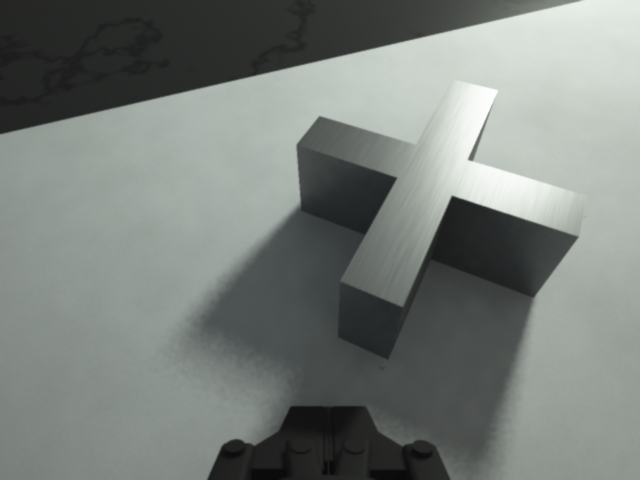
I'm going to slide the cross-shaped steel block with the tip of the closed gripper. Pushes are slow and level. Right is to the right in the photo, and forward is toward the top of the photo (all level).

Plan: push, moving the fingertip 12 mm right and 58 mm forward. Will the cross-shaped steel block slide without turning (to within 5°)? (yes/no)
no

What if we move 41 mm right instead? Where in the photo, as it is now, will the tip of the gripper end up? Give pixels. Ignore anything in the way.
[475, 425]
